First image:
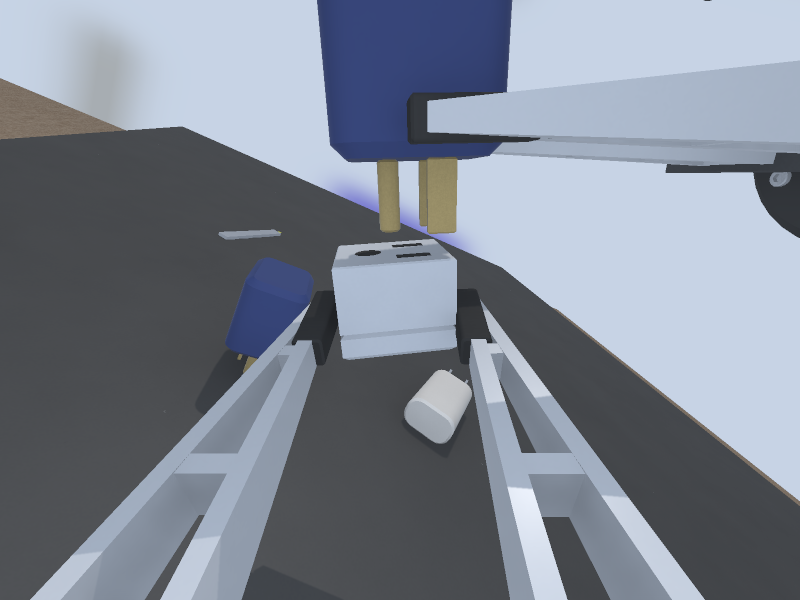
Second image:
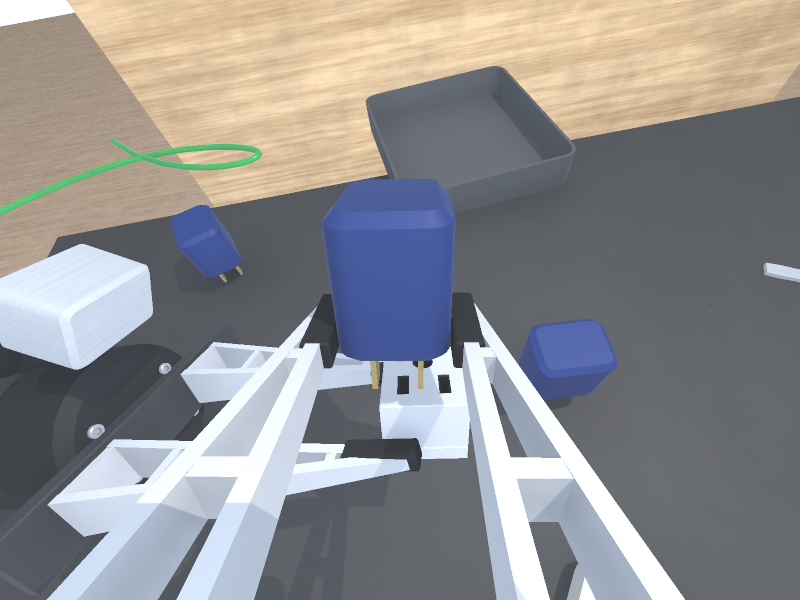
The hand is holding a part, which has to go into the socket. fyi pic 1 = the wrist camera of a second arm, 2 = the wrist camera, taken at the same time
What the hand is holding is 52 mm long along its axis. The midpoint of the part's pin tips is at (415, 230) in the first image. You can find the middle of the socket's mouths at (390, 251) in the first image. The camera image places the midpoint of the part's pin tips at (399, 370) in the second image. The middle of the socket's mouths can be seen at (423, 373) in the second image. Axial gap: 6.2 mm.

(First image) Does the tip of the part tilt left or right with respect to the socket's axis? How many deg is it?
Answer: 1° left
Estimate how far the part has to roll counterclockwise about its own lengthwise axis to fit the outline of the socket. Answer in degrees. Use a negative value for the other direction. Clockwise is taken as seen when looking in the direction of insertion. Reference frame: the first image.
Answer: 1
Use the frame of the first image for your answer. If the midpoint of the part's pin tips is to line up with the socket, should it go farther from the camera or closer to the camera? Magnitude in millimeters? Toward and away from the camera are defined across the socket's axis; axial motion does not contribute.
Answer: 6.6 mm farther
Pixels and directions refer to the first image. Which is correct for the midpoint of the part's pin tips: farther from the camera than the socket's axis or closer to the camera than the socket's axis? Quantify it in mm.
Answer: 6.6 mm closer
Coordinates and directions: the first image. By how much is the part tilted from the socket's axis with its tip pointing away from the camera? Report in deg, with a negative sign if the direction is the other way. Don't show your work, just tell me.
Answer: -1
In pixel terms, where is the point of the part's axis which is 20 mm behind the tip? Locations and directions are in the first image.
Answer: (413, 137)
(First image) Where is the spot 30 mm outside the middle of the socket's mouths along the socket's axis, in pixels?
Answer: (381, 123)
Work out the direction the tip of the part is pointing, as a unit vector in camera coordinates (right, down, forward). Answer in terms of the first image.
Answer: [0.03, 0.94, 0.34]
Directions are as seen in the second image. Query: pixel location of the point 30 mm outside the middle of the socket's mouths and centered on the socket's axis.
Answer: (421, 289)
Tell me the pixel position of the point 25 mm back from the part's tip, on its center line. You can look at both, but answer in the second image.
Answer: (396, 297)
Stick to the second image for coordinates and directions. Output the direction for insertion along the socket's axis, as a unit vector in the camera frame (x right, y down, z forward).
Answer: [0.03, 0.88, 0.48]
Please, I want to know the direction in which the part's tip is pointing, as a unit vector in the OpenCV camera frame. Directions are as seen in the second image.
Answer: [0.02, 0.86, 0.50]
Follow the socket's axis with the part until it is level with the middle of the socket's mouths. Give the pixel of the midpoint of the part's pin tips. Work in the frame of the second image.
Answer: (400, 385)
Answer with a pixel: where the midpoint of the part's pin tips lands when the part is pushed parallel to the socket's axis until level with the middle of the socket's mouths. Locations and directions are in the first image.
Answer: (416, 255)
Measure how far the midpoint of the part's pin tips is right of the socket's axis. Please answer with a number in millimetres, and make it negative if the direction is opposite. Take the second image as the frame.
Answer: -7.3
